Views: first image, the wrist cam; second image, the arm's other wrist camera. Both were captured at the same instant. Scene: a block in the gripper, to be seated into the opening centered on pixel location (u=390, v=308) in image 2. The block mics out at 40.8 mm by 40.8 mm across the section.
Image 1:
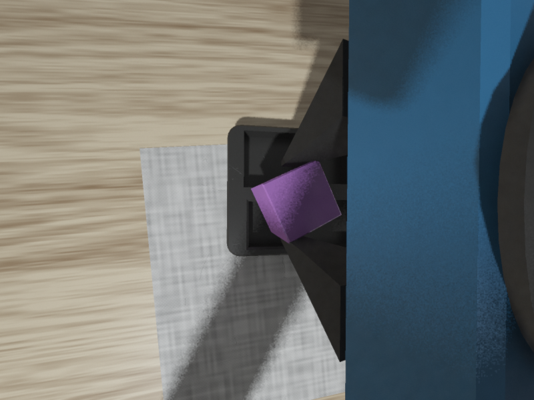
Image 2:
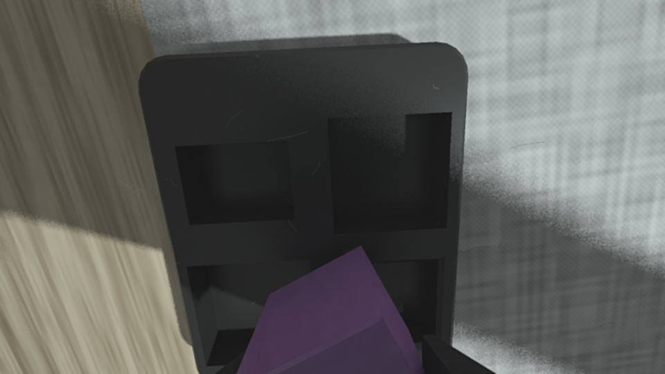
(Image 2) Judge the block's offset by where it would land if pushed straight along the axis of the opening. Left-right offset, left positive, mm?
21.2 mm
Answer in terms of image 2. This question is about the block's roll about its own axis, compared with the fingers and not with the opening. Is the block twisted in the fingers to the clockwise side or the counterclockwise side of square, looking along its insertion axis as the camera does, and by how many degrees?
the counterclockwise side, 26 degrees
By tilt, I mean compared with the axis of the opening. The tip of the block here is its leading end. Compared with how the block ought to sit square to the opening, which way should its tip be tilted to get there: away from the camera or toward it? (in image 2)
Toward it
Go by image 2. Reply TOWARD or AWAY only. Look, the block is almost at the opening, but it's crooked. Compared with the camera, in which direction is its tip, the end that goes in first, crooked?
AWAY
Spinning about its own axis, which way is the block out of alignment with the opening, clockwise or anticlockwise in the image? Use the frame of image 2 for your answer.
It's out anticlockwise.
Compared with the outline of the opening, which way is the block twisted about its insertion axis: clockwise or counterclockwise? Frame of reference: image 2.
It's twisted counterclockwise.
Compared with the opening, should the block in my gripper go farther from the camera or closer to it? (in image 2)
It should go farther from the camera.
